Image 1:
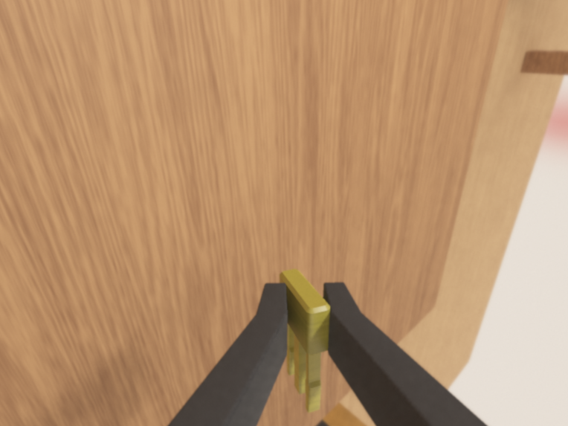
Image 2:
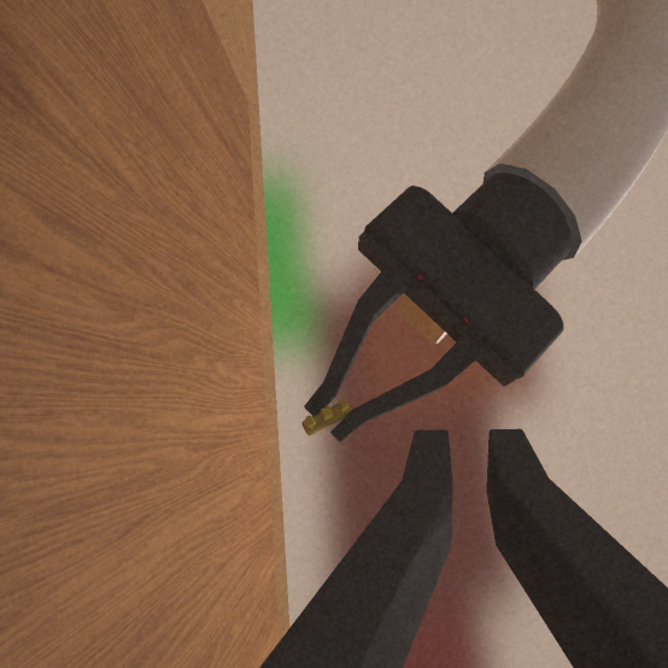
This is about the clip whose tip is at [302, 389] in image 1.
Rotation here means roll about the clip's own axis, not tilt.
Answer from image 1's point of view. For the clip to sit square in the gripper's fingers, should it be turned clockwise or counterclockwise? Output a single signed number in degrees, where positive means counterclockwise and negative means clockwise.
-19
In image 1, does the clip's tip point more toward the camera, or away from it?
away
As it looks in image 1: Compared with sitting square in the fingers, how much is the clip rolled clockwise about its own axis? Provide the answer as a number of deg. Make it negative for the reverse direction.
-19
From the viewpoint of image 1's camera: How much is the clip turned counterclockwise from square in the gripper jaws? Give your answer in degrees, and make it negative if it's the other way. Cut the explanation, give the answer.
19
